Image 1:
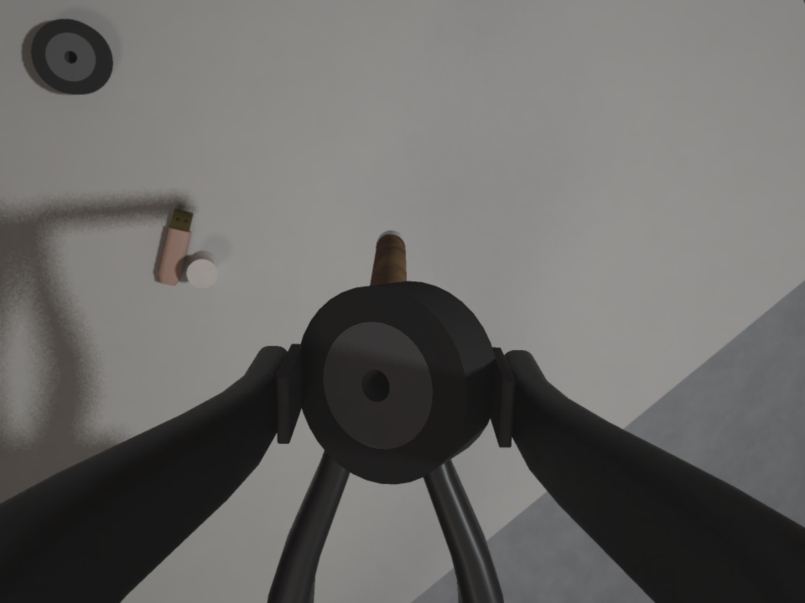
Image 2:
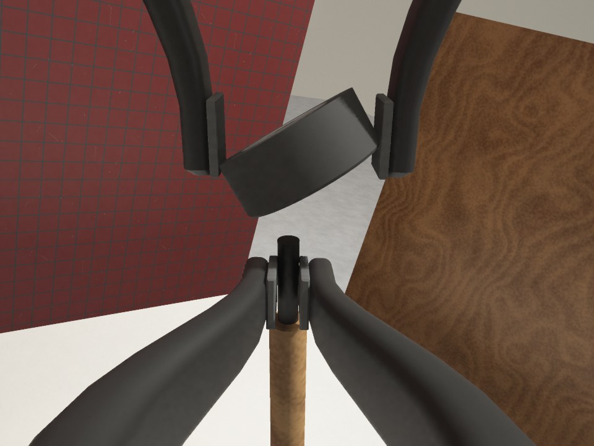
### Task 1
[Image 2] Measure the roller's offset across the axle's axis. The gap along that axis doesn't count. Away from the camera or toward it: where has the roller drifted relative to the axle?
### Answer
Toward it
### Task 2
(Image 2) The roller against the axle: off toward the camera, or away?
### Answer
toward the camera
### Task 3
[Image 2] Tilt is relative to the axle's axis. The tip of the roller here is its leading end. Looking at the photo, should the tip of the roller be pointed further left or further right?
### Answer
It should be pointed further left.
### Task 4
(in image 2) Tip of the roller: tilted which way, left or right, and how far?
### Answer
30° to the right
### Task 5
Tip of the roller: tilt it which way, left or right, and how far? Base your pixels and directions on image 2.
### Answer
30° to the left
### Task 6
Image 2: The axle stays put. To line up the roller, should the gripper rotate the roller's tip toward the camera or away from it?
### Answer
Rotate the tip 9° away from the camera.
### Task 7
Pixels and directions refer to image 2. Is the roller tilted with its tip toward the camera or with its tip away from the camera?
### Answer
It's tilted 9° with its tip toward the camera.
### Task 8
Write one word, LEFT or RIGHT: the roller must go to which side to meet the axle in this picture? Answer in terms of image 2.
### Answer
LEFT
